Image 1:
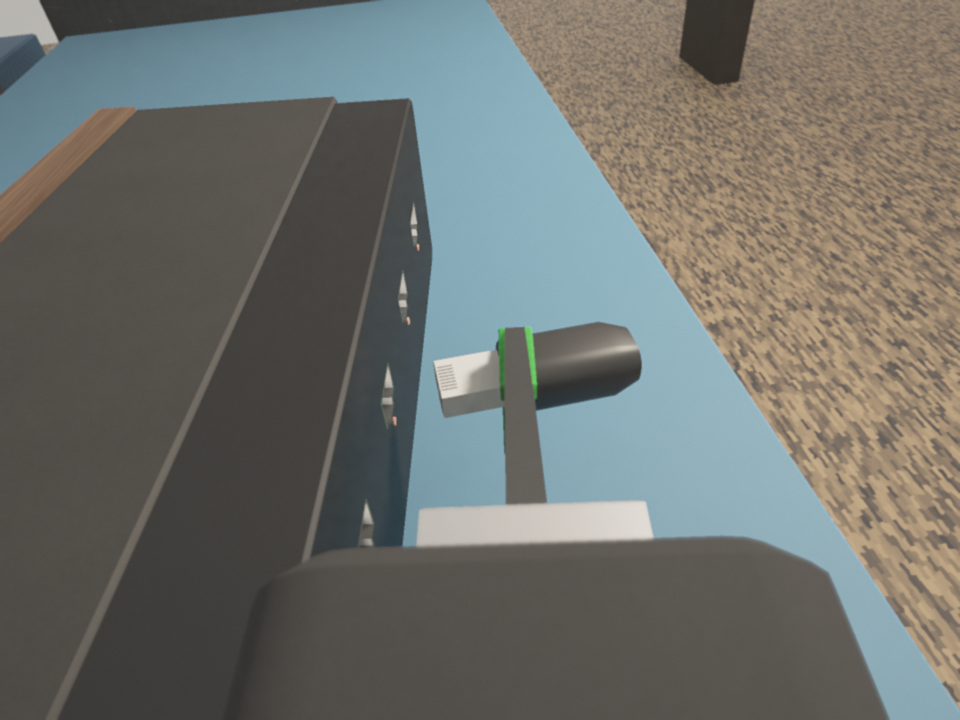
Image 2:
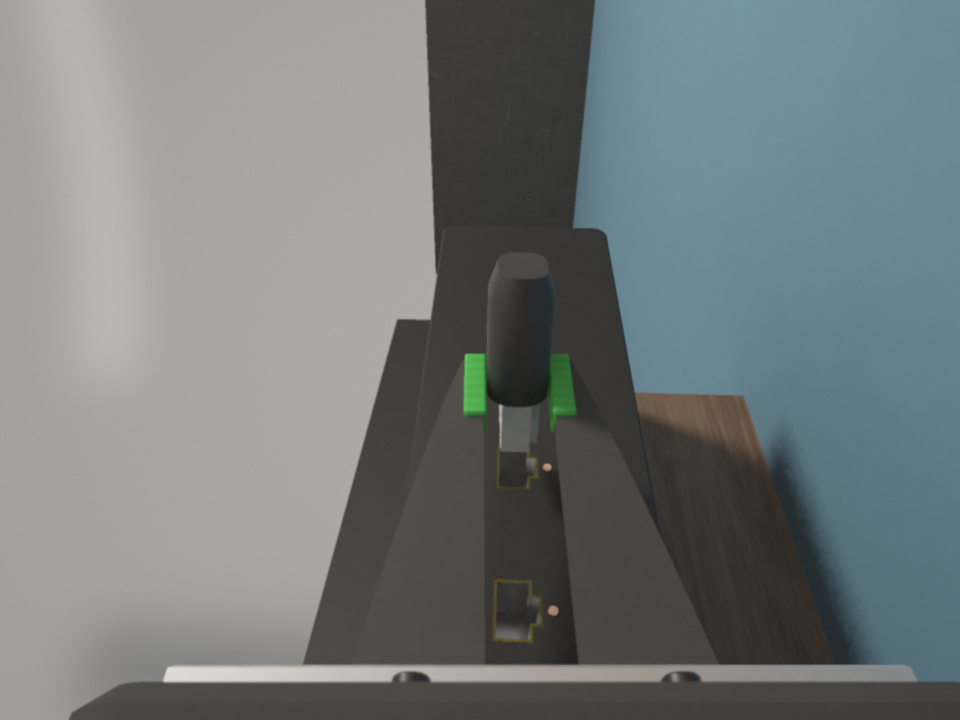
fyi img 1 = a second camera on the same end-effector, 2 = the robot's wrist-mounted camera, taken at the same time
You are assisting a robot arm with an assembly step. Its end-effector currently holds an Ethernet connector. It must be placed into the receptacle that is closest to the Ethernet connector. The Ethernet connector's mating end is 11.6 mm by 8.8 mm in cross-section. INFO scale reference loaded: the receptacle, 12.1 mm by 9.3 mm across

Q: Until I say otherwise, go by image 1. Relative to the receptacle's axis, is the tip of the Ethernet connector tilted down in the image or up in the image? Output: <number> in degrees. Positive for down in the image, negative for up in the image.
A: 8
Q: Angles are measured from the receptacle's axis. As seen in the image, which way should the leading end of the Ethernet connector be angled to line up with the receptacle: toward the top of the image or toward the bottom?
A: top
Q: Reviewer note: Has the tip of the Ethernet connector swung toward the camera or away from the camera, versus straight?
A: The tip has swung 9° toward the camera.
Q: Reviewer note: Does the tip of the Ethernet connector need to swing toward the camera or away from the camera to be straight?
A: The tip needs to swing 9° away from the camera.
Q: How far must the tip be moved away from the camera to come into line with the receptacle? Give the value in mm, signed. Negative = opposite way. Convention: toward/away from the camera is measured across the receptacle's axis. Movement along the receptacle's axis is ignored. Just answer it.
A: -0.2
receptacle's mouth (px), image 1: x=387, y=395
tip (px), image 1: x=438, y=389
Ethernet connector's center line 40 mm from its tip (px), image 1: x=609, y=357
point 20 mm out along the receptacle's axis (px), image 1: x=476, y=391
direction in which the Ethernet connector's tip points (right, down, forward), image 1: [-0.98, 0.18, -0.11]
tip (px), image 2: x=513, y=436
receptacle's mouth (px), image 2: x=513, y=466
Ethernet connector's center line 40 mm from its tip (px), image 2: x=521, y=287
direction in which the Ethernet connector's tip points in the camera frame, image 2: [-0.02, 0.84, 0.55]
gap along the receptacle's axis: 11.5 mm
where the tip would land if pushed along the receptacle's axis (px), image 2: x=511, y=464
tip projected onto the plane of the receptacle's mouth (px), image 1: x=387, y=391
